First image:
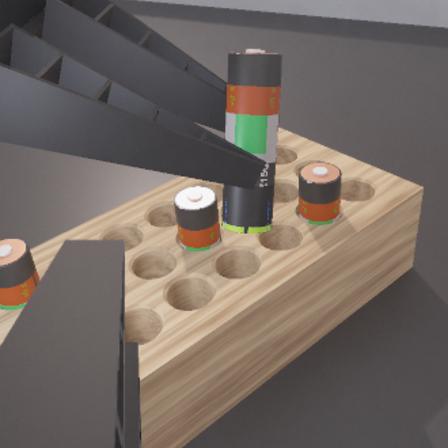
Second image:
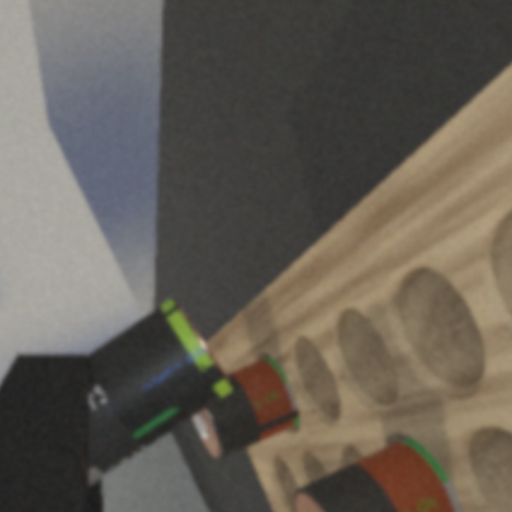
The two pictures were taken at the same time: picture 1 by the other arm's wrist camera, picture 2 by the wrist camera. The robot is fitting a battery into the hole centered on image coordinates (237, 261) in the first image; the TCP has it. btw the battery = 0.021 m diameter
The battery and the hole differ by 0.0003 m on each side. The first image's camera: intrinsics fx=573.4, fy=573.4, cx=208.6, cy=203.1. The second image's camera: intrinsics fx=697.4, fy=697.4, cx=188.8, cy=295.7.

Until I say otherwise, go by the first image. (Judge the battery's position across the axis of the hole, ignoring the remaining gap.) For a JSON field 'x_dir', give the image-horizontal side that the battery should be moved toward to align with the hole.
left
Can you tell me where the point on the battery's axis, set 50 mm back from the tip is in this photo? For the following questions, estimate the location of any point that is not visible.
(252, 105)
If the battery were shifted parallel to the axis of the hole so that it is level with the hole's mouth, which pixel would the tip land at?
(250, 282)
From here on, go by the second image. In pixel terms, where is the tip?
(203, 342)
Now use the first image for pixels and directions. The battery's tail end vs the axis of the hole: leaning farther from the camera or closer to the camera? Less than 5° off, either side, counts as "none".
farther
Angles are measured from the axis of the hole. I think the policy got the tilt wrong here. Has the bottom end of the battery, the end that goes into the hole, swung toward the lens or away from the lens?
toward
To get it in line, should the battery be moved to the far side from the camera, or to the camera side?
To the far side from the camera, 15 mm.
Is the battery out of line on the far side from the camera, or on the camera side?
On the camera side, 15 mm.
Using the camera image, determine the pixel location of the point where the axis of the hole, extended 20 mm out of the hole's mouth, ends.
(234, 227)
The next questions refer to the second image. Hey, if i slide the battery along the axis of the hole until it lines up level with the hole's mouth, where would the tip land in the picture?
(340, 288)
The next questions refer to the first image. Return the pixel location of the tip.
(246, 226)
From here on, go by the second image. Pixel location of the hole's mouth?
(360, 359)
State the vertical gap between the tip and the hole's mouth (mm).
31 mm
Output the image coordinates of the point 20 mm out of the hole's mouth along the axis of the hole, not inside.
(276, 395)
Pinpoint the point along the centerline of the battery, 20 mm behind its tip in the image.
(116, 401)
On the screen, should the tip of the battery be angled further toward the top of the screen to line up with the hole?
No
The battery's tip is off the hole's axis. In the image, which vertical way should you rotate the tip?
Down
